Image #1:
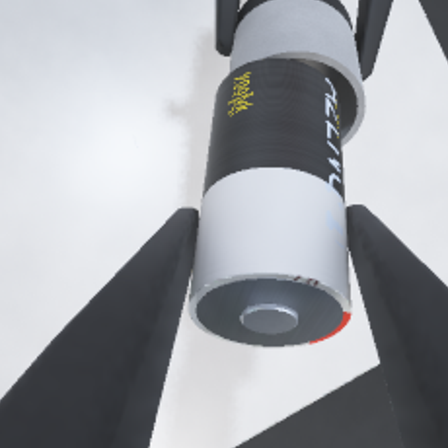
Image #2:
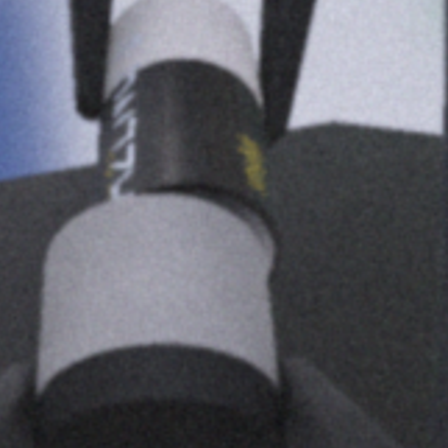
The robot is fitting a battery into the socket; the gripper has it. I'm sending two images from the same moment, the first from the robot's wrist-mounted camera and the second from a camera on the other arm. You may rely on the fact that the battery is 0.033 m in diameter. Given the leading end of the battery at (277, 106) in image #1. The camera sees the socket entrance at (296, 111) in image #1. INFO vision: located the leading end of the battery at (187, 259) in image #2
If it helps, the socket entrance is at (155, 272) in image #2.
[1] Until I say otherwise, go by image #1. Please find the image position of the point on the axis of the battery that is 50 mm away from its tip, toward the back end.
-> (271, 269)

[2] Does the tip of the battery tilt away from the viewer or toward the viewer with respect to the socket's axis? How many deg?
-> Toward, 5°

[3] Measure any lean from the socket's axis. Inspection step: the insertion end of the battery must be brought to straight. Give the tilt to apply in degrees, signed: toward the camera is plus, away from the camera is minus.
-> -5°

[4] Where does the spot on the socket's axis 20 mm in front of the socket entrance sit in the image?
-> (298, 162)

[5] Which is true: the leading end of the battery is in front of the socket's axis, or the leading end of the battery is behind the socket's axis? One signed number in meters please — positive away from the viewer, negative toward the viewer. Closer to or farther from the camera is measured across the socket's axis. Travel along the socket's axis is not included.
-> -0.0029

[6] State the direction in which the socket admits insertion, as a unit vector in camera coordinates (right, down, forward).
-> [-0.02, -0.73, 0.68]

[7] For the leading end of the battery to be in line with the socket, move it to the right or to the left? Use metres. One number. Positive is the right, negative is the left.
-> 0.0050

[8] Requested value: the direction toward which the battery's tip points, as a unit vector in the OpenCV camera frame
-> [0.01, -0.79, 0.61]

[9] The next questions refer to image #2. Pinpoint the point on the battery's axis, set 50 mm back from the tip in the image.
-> (179, 90)

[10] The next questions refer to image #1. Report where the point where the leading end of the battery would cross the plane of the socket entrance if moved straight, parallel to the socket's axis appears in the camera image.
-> (277, 103)

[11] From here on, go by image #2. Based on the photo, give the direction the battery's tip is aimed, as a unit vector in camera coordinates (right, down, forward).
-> [0.02, 0.78, -0.62]

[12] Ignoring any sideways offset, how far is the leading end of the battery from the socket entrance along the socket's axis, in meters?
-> 0.0015 m

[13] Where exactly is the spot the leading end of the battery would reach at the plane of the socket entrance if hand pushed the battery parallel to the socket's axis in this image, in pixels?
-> (187, 266)

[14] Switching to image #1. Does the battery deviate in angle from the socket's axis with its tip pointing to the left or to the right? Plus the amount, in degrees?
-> Right, 2°

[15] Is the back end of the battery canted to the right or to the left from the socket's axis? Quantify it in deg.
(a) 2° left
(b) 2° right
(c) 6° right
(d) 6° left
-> a
